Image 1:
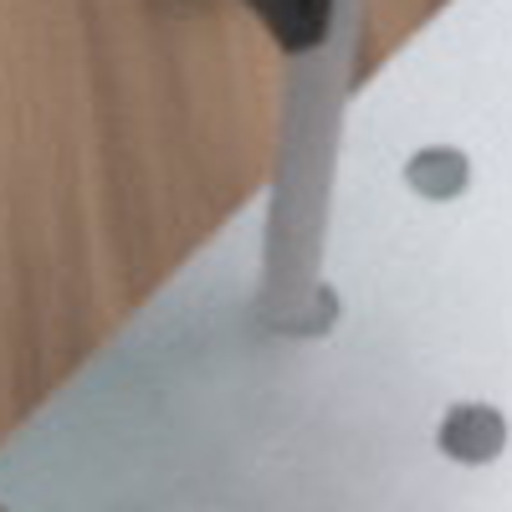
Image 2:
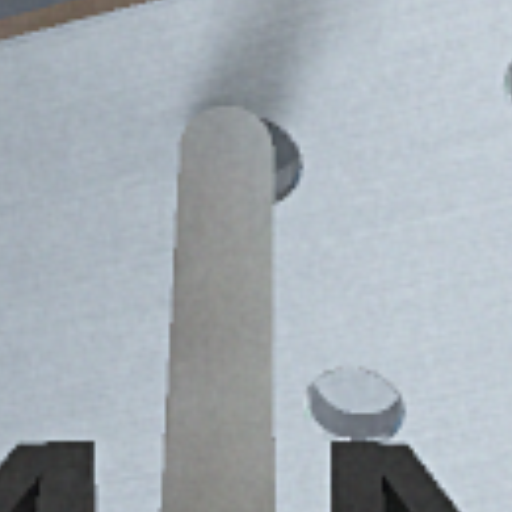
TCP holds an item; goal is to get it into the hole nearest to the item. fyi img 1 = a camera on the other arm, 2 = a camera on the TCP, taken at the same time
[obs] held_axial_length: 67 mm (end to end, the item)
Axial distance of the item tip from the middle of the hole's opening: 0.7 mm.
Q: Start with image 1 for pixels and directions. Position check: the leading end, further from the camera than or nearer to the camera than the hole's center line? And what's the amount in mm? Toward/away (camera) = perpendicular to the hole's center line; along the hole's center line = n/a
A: further, 0.6 mm

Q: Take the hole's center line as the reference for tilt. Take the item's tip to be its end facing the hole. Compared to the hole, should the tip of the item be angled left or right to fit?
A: Right.

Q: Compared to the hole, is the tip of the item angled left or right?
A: Left.

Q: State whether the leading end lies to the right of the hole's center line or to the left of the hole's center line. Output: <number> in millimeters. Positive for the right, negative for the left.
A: -1.9

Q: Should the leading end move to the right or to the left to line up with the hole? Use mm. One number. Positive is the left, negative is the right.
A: -1.9

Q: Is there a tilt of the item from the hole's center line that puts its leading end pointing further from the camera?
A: no
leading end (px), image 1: (285, 299)
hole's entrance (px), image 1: (304, 307)
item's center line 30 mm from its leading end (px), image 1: (313, 98)
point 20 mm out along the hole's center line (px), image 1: (307, 204)
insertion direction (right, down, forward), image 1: [0.03, 0.49, 0.87]
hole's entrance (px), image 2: (247, 162)
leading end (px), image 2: (226, 147)
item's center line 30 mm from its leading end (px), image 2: (220, 396)
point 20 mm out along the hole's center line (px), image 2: (200, 343)
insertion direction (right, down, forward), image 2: [0.14, -0.66, 0.74]
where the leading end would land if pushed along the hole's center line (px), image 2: (227, 142)
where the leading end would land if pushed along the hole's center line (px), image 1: (285, 302)
